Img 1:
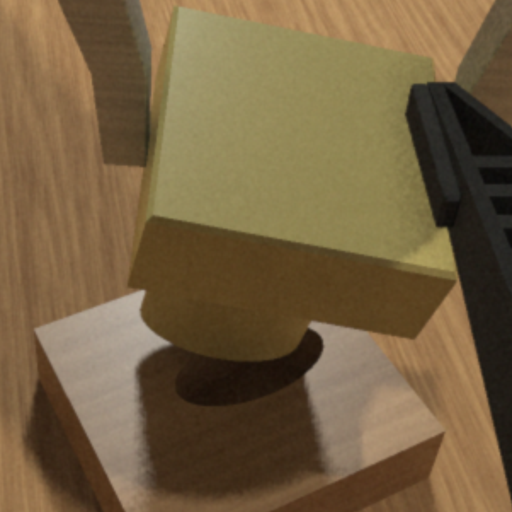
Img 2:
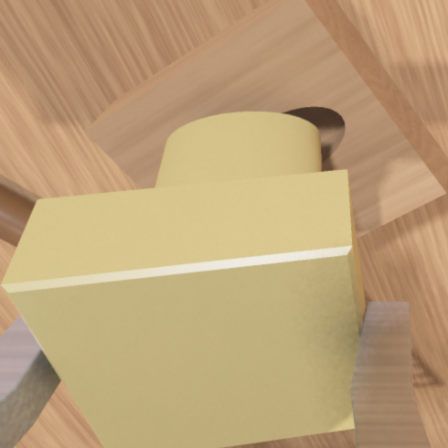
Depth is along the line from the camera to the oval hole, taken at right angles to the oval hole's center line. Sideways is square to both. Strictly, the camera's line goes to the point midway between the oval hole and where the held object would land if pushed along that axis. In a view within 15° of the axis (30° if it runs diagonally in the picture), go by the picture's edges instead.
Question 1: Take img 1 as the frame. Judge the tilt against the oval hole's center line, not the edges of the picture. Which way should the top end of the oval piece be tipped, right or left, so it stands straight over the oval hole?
It should be tipped left.
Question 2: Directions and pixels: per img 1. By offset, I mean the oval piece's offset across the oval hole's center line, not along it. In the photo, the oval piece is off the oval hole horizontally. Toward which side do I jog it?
The right side
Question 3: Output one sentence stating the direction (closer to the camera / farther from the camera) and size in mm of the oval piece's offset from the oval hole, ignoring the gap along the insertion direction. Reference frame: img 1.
The oval piece is 5.7 mm farther from the camera.
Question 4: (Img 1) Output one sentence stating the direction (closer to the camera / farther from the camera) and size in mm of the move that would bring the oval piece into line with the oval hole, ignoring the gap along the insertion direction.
Move it 5.7 mm closer to the camera.
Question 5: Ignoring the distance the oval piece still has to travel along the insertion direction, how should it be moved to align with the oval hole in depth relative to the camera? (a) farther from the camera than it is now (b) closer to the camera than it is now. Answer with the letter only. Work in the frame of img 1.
b
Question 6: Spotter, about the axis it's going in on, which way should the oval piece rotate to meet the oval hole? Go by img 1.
Counterclockwise
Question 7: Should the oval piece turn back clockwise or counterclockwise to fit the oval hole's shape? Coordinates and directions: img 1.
counterclockwise
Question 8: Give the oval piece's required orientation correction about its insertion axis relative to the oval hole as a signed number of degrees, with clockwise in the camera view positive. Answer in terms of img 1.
-31°
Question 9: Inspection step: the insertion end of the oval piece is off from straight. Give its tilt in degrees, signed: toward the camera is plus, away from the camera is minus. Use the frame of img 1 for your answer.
-7°
